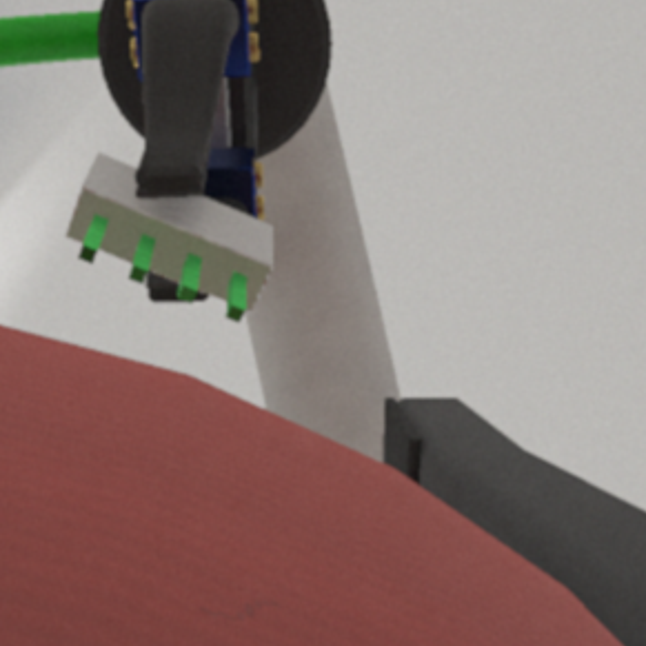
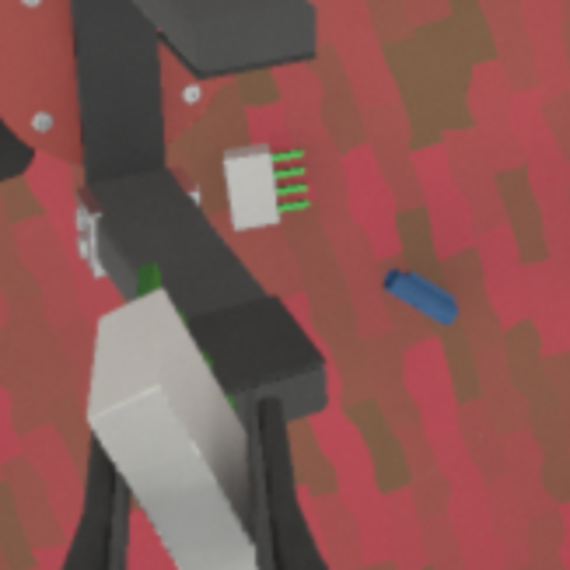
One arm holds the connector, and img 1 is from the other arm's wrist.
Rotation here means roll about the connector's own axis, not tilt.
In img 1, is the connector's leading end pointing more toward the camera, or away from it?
Toward
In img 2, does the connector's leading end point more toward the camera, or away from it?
Away
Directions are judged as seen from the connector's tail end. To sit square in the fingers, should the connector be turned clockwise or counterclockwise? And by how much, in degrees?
26 degrees clockwise
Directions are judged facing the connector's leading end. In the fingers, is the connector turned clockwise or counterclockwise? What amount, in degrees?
26 degrees clockwise
